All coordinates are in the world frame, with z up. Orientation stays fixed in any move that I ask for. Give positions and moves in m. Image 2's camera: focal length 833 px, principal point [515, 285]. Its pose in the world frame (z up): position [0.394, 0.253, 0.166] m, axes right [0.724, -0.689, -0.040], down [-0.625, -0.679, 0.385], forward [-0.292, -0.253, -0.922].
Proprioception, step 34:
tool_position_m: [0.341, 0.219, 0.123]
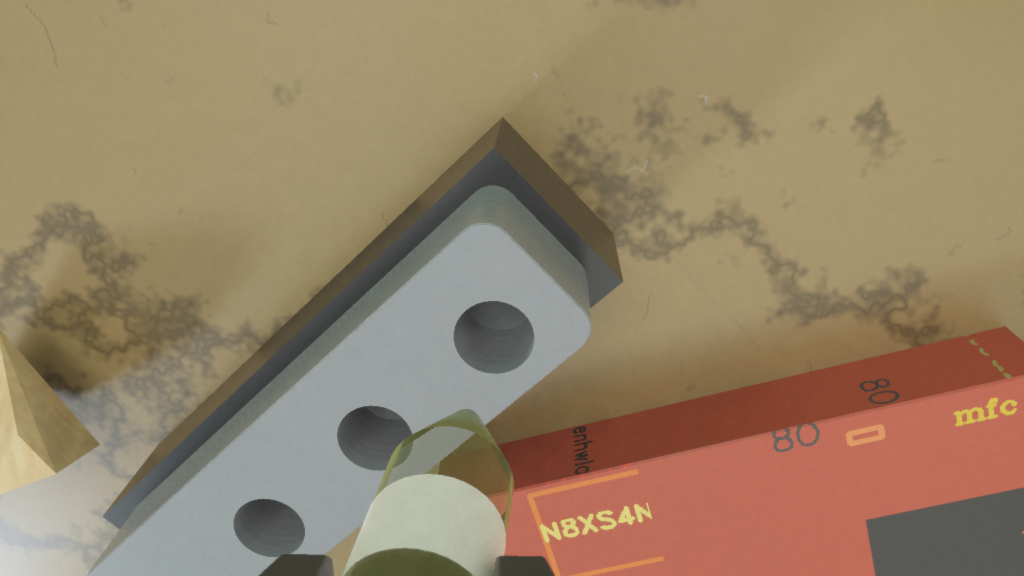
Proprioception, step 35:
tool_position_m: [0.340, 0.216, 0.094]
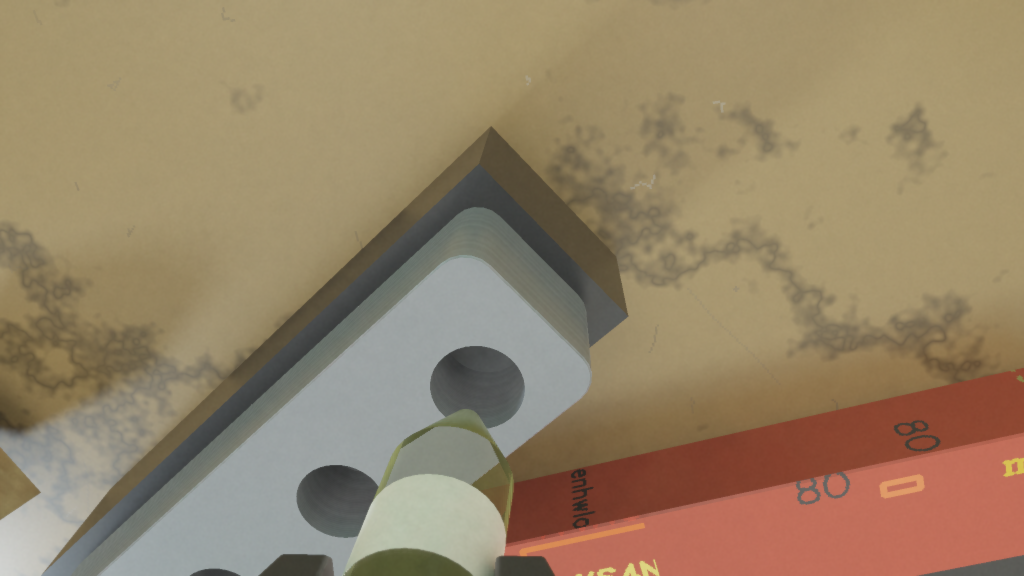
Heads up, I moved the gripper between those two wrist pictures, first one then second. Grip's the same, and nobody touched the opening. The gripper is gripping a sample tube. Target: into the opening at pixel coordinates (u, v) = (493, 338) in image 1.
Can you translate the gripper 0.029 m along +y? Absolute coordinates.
[0.340, 0.245, 0.094]
